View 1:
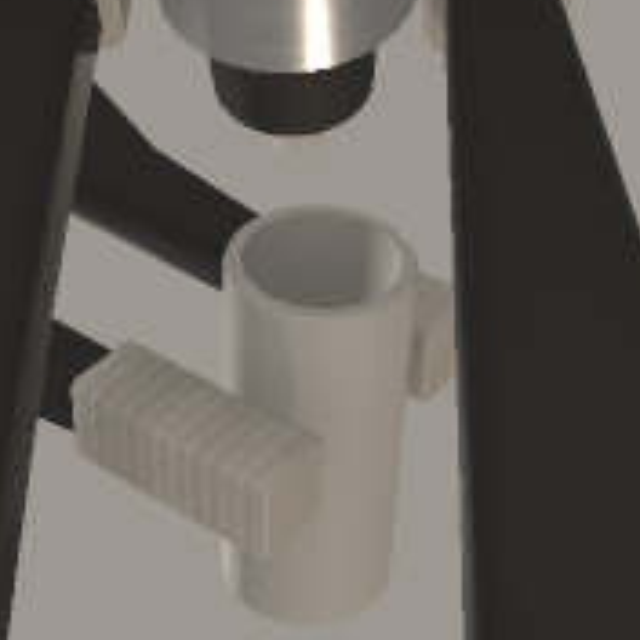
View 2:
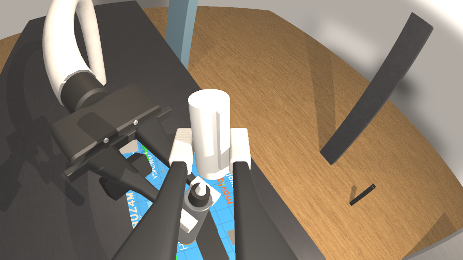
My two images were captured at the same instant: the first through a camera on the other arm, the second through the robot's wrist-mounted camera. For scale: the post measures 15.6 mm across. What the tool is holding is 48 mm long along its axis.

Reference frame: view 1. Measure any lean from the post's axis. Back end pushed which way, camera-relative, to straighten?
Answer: Away from the camera.

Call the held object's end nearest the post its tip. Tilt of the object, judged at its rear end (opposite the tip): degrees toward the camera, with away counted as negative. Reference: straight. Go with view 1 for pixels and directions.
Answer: 15°

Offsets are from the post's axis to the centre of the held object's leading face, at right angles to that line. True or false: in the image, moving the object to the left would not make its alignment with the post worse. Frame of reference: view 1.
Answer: True

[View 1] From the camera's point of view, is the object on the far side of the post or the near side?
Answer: The far side

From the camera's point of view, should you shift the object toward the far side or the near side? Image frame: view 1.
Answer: The near side

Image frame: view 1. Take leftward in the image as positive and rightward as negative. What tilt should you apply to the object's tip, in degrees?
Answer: 5°

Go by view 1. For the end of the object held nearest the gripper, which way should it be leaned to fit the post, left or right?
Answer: right

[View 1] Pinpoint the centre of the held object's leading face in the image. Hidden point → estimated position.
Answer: [321, 258]

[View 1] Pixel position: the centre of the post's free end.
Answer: [296, 133]

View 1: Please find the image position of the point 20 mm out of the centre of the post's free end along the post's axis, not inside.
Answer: [305, 264]

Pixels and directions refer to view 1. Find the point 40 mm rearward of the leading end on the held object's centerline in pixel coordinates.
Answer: [308, 522]

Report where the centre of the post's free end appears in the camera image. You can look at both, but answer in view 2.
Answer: [202, 185]

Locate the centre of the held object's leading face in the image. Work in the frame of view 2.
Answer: [212, 167]

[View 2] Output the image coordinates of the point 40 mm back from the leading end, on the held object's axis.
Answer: [209, 112]

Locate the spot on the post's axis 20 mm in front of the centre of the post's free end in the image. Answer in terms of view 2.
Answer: [208, 168]

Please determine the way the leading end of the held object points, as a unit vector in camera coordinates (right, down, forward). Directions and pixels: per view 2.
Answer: [-0.01, 0.79, 0.61]

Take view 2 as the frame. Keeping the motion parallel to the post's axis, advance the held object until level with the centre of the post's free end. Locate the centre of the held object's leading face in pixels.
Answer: [206, 186]

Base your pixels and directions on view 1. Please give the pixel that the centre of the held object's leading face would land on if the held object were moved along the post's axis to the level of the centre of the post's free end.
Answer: [314, 116]

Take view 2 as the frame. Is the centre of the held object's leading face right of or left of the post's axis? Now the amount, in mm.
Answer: Right, 2.5 mm

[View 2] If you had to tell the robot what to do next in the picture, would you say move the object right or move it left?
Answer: I'd say move it left.
